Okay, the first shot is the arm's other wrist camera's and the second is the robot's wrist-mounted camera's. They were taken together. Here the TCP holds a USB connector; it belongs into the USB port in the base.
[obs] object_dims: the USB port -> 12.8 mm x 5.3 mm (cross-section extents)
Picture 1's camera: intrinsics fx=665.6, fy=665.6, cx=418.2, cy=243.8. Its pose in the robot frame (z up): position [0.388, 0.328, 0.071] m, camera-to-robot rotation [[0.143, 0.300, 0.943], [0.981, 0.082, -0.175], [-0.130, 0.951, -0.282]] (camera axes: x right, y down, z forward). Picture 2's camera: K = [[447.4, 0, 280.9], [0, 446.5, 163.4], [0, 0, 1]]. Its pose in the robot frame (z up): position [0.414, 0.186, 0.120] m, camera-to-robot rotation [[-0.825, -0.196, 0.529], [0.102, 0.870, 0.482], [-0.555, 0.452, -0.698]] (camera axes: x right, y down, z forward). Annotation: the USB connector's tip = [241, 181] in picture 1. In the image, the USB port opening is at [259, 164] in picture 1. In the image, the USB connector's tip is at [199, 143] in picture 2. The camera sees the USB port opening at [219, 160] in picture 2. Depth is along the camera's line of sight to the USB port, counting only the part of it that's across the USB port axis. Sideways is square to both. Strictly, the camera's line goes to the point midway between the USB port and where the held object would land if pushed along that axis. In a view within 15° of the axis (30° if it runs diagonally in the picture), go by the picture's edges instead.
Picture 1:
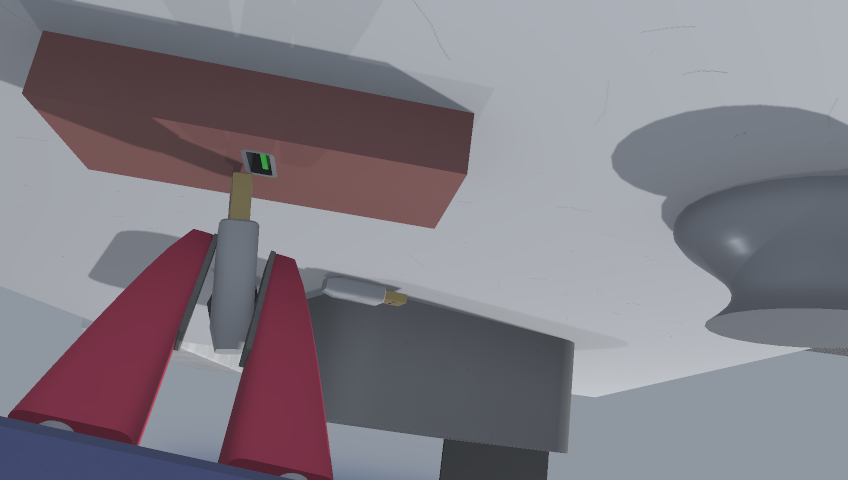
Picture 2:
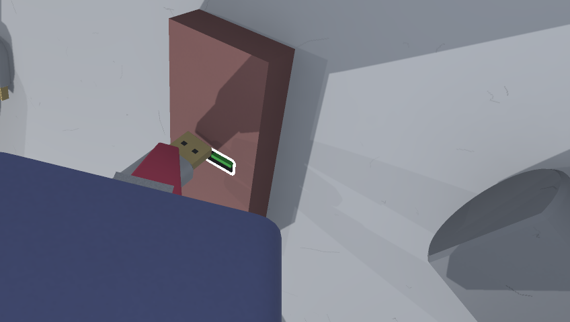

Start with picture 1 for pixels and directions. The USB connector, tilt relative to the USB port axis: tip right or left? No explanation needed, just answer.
Left
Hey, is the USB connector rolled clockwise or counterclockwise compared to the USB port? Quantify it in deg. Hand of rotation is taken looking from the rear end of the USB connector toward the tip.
10° clockwise
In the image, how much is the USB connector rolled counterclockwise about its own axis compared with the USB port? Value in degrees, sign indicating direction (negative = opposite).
-10
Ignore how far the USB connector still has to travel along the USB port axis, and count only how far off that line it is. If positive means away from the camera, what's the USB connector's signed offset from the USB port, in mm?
+9 mm
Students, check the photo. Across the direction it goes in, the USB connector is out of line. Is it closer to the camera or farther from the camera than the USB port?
Farther
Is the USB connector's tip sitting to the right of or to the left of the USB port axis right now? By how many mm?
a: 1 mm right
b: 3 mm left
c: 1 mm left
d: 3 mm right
b
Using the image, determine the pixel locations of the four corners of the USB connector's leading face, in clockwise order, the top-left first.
[233, 171], [253, 173], [248, 190], [230, 188]
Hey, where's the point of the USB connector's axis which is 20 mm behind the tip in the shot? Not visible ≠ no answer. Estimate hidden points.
[235, 261]
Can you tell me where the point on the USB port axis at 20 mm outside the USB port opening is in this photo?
[242, 246]
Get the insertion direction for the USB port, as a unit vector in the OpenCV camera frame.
[0.13, -0.95, 0.28]
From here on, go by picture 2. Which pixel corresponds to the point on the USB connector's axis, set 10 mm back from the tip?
[181, 157]
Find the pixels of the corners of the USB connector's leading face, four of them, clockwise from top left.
[188, 130], [212, 148], [211, 155], [187, 138]
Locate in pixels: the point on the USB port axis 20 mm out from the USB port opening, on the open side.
[182, 186]
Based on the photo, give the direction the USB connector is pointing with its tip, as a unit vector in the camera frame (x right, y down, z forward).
[0.57, -0.55, 0.61]
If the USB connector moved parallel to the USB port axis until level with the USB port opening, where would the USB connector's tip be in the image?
[203, 140]
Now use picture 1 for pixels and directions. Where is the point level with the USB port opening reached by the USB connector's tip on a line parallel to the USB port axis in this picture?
[243, 173]
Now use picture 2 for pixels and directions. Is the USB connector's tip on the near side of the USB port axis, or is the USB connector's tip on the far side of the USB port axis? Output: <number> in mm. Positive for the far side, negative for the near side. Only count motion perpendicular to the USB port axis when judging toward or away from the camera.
2
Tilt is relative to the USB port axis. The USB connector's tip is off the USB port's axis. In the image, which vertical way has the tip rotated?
Up
